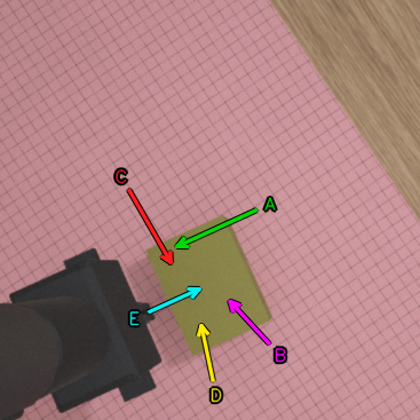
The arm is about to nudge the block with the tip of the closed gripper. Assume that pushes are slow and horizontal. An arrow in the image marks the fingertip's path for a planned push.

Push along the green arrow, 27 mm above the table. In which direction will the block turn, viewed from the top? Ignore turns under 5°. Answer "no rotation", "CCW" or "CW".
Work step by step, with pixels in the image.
The push goes from (255, 210) to (177, 246).
In the image, it goes mostly left.
The center of mass is at (211, 284).
The push's line passes above the center of mass.
Pushing left, above the center of mass, turns it counterclockwise.
Answer: CCW
